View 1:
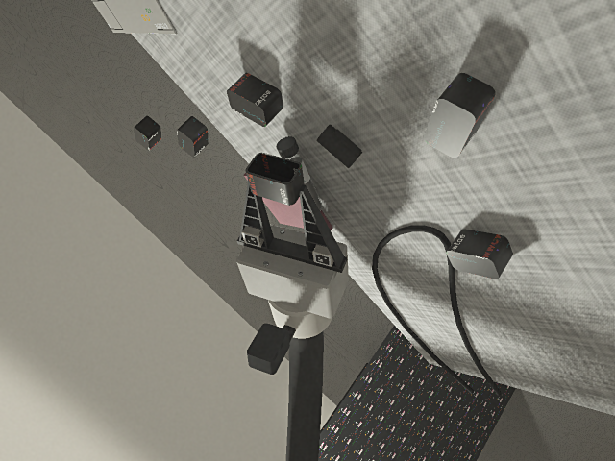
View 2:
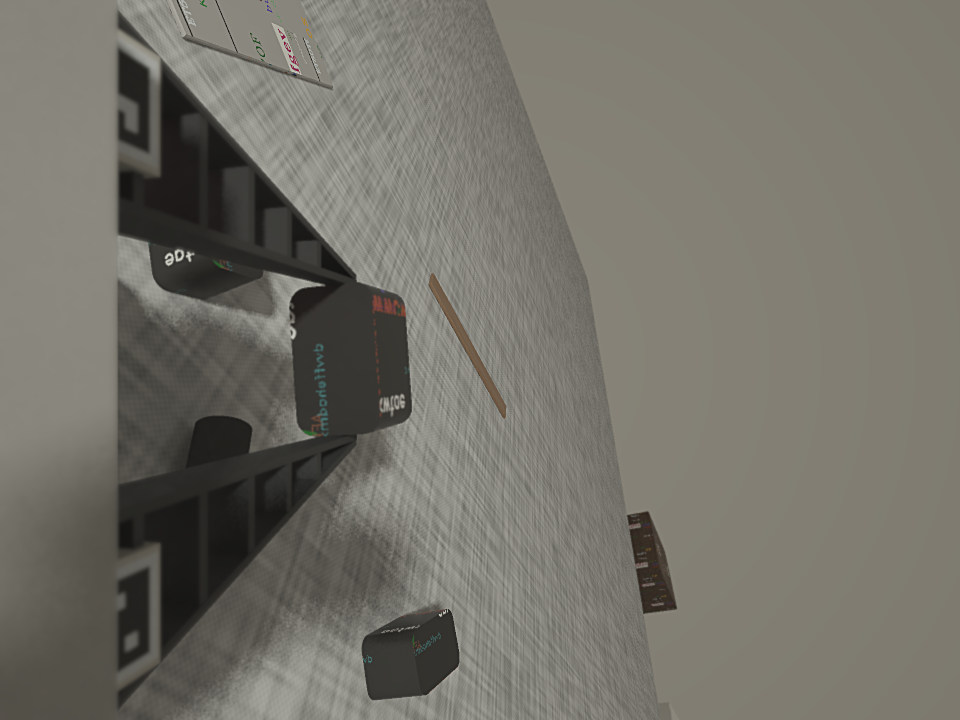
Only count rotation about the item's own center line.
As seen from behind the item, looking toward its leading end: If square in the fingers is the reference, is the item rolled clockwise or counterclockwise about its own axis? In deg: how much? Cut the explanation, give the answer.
counterclockwise, 4 deg

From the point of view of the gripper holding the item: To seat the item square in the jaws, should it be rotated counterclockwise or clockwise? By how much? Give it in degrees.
clockwise, 4 deg

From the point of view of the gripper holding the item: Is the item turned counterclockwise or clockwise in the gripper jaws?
counterclockwise
